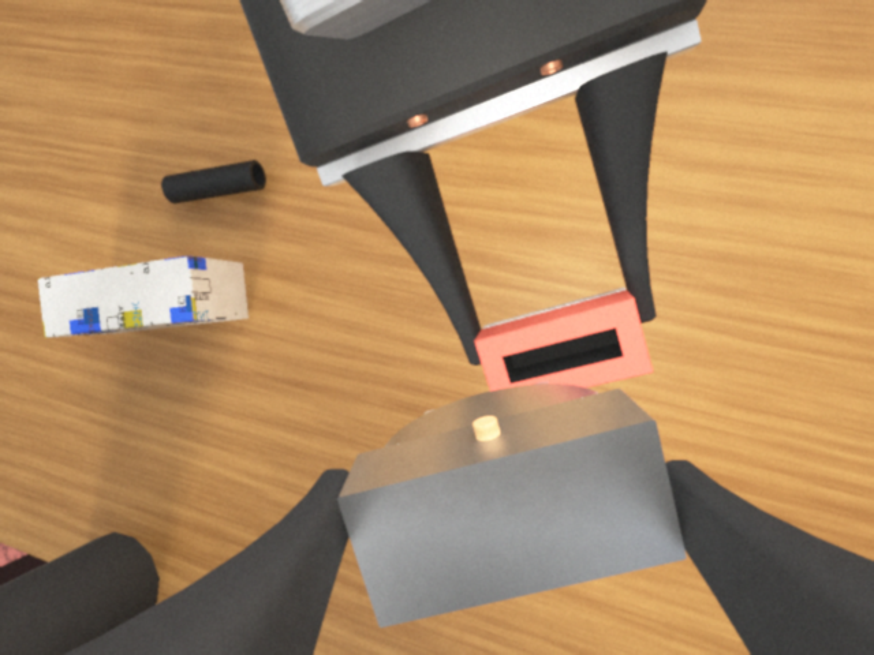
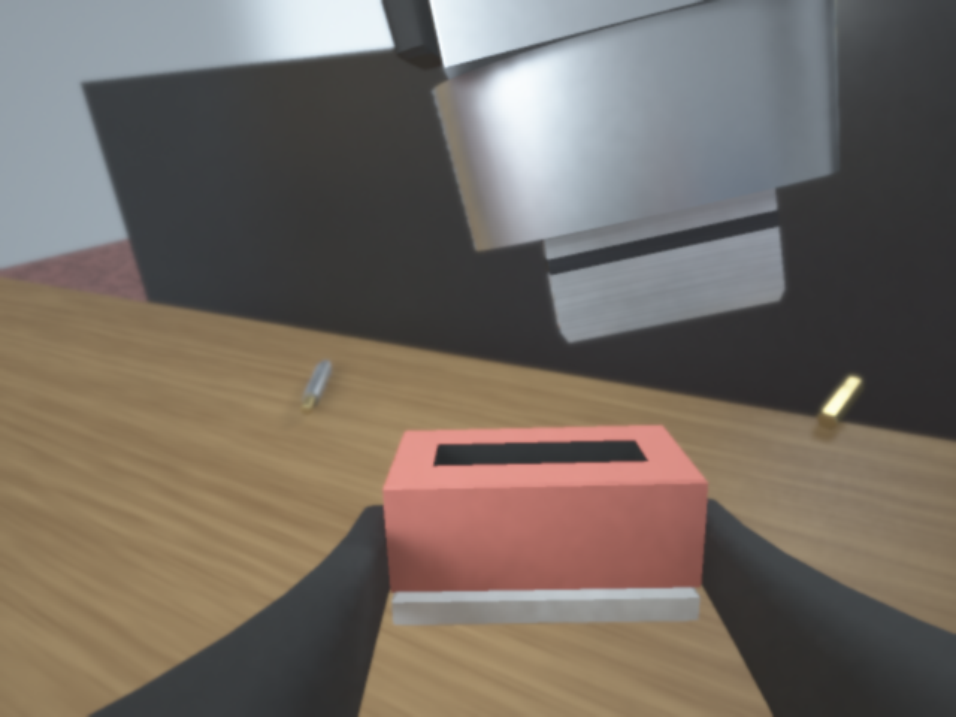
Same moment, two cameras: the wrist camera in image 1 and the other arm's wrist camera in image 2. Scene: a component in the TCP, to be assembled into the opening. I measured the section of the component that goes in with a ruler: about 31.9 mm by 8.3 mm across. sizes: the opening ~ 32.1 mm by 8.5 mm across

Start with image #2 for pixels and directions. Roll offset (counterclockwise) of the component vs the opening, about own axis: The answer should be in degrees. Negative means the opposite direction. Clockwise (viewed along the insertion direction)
-2.2

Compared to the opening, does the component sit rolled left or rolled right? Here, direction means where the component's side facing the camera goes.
left

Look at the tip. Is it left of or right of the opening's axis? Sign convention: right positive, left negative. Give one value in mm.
19

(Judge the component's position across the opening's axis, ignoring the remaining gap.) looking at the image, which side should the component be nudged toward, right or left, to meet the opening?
left

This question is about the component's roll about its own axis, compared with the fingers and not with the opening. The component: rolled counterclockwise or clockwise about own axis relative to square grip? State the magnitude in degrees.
counterclockwise, 13.1°

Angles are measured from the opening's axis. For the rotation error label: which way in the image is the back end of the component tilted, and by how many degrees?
Left, 10.6°

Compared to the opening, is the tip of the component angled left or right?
Right.

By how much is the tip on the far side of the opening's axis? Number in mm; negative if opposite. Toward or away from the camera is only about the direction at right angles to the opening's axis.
8

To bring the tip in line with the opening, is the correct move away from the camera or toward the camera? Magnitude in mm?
toward, 8 mm
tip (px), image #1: x=489, y=410
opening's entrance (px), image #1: x=561, y=356
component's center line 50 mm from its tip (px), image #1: x=508, y=511
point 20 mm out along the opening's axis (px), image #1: x=562, y=378
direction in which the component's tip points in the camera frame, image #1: [0.04, -0.17, 0.98]
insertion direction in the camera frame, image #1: [0.22, -0.21, 0.95]
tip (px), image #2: x=665, y=317
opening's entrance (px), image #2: x=538, y=452
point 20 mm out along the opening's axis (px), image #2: x=537, y=326
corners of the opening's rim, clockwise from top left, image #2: x=437, y=444, x=635, y=439, x=649, y=461, x=432, y=466
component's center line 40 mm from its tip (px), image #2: x=623, y=34
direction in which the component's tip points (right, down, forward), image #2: [0.22, 0.95, 0.23]
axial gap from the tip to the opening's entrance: 20 mm
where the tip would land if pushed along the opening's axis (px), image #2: x=659, y=439
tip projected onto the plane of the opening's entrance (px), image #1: x=497, y=385
